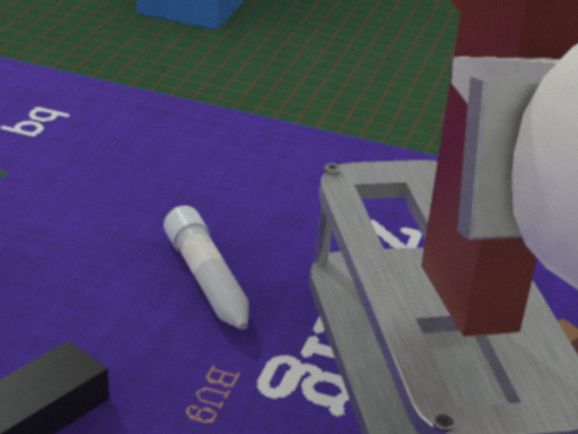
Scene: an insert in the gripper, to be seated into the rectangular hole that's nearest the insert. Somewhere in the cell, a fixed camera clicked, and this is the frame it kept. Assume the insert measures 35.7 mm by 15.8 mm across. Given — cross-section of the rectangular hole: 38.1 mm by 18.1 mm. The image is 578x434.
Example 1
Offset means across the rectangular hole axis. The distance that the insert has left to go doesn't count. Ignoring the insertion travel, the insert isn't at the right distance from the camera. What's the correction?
Bring it closer to the camera.

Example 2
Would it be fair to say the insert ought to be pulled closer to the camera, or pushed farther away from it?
pulled

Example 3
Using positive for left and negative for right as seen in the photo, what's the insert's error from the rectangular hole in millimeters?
+3 mm

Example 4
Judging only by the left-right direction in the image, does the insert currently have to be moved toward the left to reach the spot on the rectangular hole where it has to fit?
No

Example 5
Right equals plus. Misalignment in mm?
-3 mm

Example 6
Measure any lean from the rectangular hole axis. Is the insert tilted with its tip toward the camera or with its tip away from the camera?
It's tilted 5° with its tip toward the camera.

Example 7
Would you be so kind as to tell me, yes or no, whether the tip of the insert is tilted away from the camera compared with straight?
No

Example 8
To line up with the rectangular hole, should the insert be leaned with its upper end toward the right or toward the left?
Its upper end should be leaned toward the right.
